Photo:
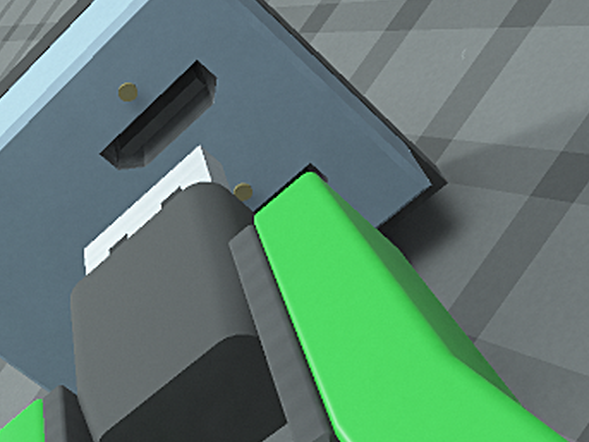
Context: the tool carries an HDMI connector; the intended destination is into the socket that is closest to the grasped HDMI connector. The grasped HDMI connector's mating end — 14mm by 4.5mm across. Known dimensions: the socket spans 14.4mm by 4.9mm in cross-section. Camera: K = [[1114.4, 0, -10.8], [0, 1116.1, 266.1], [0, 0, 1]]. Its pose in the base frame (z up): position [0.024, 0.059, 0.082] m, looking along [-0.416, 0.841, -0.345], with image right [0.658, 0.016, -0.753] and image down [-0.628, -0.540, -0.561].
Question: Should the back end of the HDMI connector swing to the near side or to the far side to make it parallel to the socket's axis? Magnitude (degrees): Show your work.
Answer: Tip at [157, 212]
20 mm back along its center line: [188, 350]
If it were straight, that would be at [188, 350]
The difference has a component of 0.0 px to the far side
At about 10.96 px/mm, that's 0.0 / 10.96 = 0.0 mm
Its back end leans asin(0.0 / 20) = 0° that way
So: 0 deg
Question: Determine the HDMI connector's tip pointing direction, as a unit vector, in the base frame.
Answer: [0.00, 1.00, 0.00]
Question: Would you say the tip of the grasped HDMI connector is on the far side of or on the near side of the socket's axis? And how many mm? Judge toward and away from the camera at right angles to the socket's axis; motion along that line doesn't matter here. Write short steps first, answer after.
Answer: Tip at [157, 212], socket at [163, 121]
Gap along the axis ≈ 22.8 mm
Pushed straight in, it lands at [133, 103]
Its miss has a component of 25.0 px to the near side
Scale that way ≈ 8.6 px/mm
Offset = 25.0 / 8.6 = 2.9 mm
So: 2.9 mm to the near side
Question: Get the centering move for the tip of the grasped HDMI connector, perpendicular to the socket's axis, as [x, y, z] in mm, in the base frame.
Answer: [0.6, 0.0, -3.8]
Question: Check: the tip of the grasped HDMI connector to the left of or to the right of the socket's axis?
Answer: Left
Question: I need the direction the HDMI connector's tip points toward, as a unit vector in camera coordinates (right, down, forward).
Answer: [0.02, -0.54, 0.84]
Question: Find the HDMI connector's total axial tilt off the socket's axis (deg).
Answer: 0
